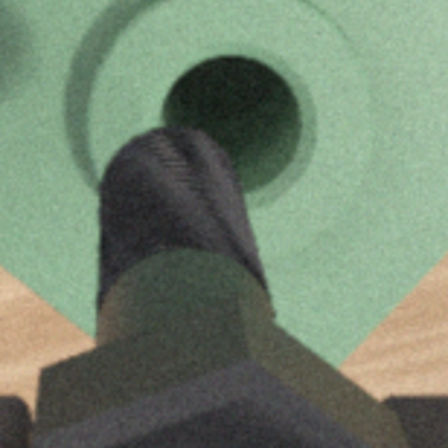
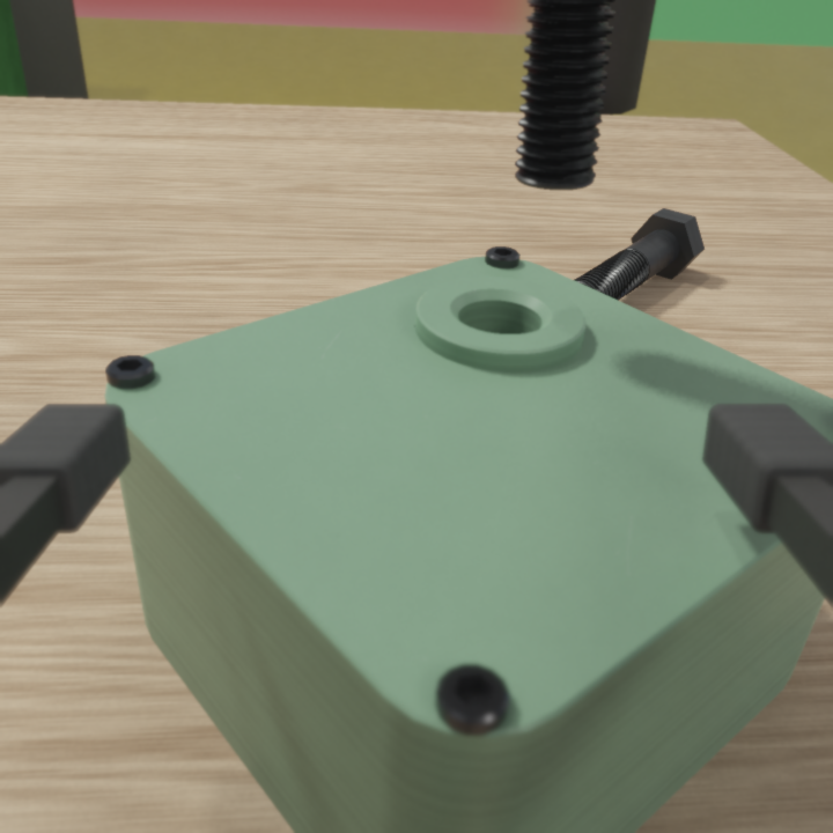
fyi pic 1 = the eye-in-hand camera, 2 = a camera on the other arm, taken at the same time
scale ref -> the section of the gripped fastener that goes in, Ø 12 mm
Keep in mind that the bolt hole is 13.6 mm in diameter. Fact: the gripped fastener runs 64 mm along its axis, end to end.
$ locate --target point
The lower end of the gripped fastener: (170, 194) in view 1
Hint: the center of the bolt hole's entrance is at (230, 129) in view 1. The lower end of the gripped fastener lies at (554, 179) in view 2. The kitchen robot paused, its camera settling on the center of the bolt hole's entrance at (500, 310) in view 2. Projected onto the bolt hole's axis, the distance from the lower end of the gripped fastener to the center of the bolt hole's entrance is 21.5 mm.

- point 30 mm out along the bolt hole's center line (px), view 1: (240, 211)
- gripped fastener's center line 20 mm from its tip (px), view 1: (179, 273)
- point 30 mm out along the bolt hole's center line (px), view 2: (523, 118)
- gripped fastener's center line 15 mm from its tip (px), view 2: (564, 70)
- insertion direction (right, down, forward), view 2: [-0.05, 0.83, 0.55]
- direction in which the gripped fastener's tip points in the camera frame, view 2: [-0.01, 0.86, 0.51]
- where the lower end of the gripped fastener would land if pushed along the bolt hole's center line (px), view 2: (535, 312)
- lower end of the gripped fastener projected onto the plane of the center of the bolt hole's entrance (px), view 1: (172, 137)
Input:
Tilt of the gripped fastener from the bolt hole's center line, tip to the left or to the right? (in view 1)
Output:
left
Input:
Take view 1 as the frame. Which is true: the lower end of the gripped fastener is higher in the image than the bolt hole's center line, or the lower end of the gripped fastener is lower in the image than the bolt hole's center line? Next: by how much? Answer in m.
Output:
0.0008 m lower
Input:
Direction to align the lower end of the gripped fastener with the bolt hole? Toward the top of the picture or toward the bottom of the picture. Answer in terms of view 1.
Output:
up
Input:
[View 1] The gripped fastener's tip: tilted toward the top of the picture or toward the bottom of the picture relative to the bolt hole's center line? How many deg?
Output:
2 degrees up
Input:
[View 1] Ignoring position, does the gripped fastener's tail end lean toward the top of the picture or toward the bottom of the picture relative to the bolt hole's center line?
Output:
down
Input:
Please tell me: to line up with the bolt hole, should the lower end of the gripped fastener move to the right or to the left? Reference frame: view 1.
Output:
right
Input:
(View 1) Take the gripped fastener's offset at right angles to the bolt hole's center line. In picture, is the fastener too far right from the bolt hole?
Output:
No
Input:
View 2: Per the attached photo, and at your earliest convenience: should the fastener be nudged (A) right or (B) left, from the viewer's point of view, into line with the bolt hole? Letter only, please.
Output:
B
